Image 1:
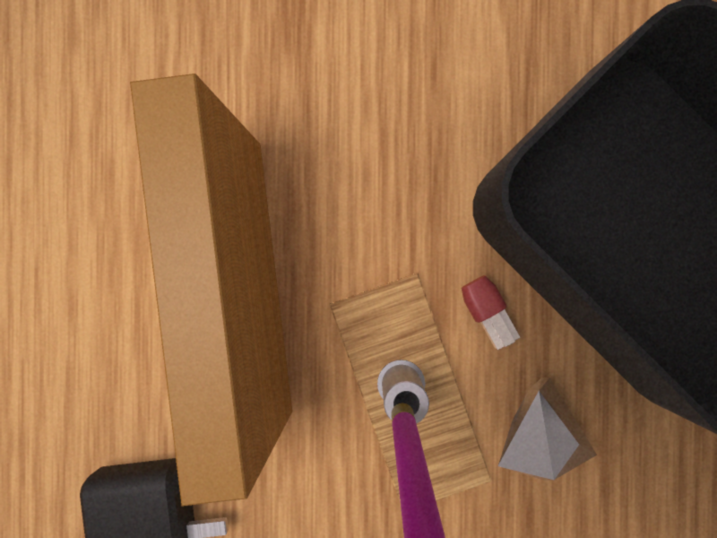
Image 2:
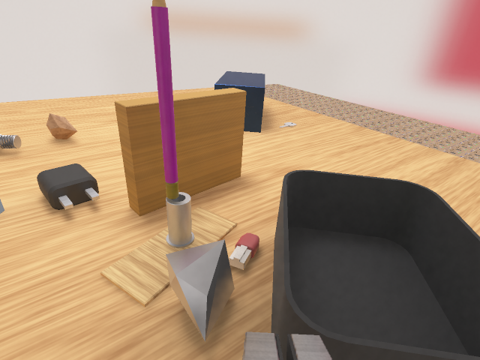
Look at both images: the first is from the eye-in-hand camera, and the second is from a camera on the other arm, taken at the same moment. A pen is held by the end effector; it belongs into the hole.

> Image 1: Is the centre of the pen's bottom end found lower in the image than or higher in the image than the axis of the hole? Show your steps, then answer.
Leading end at x=402, y=413, hole at x=406, y=404
Gap along the axis ≈ 1.2 mm
Pushed straight in, it lands at x=402, y=412
Its miss has a component of 8.9 px toward the bottom of the picture
Scale that way ≈ 2.52 px/mm
Offset = 8.9 / 2.52 = 3.5 mm
Answer: lower
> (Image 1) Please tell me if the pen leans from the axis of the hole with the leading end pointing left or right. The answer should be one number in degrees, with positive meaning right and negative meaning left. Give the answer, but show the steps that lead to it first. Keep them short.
Leading end at x=402, y=413
50 mm back along its center line: x=410, y=458
If it were straight, that would be at x=411, y=457
The difference has a component of 1.4 px left
At about 3.29 px/mm, that's 1.4 / 3.29 = 0.4 mm
Its tail end leans asin(0.4 / 50) = 0° that way
Answer: 0
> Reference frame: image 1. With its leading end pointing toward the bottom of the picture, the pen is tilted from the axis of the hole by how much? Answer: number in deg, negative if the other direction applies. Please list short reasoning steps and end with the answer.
Leading end at x=402, y=413
50 mm back along its center line: x=410, y=458
If it were straight, that would be at x=411, y=457
The difference has a component of 1.0 px toward the bottom of the picture
At about 3.27 px/mm, that's 1.0 / 3.27 = 0.3 mm
Its tail end leans asin(0.3 / 50) = 0° that way
Answer: 0
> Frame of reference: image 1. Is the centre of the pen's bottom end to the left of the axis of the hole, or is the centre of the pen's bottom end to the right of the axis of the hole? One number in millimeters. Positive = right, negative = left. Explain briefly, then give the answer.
Leading end at x=402, y=413, hole at x=406, y=404
Gap along the axis ≈ 1.2 mm
Pushed straight in, it lands at x=402, y=412
Its miss has a component of 4.4 px left
Scale that way ≈ 2.53 px/mm
Offset = 4.4 / 2.53 = 1.7 mm
Answer: -1.7
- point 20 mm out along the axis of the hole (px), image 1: x=410, y=418
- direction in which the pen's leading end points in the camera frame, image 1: [0.03, -0.02, 1.00]
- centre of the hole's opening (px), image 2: x=178, y=198
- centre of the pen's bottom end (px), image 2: x=172, y=196
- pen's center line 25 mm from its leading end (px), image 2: x=170, y=165
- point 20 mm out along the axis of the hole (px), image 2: x=177, y=173
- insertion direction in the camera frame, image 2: [-0.06, 0.88, 0.47]
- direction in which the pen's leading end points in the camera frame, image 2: [-0.05, 0.88, 0.47]
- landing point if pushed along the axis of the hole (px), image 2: x=172, y=198
